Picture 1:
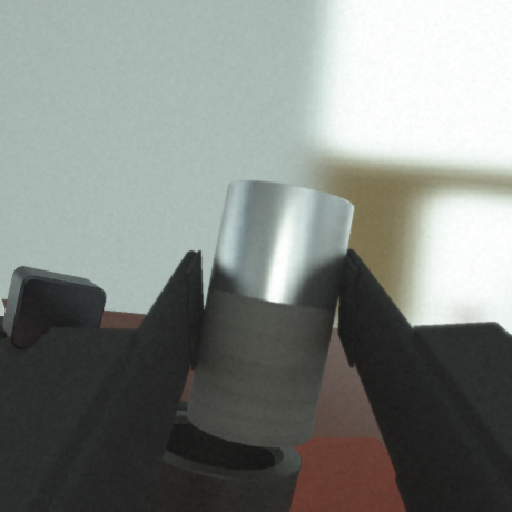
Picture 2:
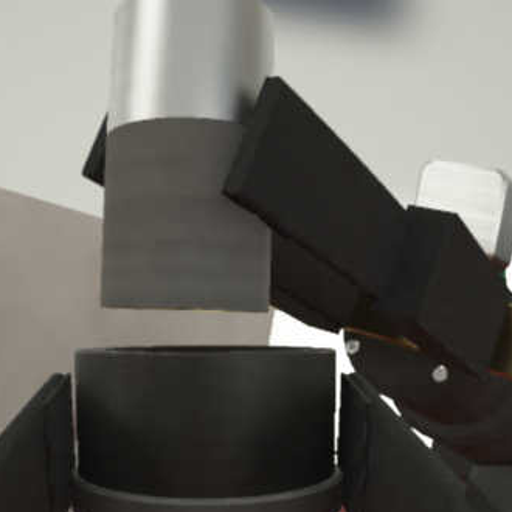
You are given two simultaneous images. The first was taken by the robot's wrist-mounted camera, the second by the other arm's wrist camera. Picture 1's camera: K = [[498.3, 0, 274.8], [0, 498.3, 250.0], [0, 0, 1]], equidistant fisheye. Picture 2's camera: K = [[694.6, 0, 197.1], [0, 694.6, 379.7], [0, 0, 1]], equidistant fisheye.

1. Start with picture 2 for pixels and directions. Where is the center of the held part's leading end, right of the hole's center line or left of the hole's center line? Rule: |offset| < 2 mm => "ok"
Left
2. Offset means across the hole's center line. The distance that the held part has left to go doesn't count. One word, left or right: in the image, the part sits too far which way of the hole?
left
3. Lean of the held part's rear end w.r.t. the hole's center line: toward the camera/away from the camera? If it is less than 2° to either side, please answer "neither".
neither
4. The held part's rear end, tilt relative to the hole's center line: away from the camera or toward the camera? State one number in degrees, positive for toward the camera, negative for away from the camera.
1
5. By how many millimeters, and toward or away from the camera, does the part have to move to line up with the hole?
7 mm toward the camera.
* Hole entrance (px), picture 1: [214, 440]
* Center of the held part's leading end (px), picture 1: [248, 425]
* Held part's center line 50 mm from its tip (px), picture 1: [283, 237]
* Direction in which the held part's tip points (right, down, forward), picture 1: [-0.18, 0.98, -0.05]
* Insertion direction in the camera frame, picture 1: [-0.22, 0.97, -0.06]
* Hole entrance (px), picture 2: [205, 348]
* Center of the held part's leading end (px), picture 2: [184, 310]
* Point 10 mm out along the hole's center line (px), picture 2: [205, 294]
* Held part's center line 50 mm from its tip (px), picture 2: [192, 66]
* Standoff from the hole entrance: 0.007 m
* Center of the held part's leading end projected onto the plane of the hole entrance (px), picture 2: [184, 347]
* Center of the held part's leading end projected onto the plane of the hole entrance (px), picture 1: [242, 450]
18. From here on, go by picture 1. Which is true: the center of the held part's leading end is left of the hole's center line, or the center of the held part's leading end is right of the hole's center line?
Right
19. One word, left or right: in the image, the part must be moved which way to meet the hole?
left
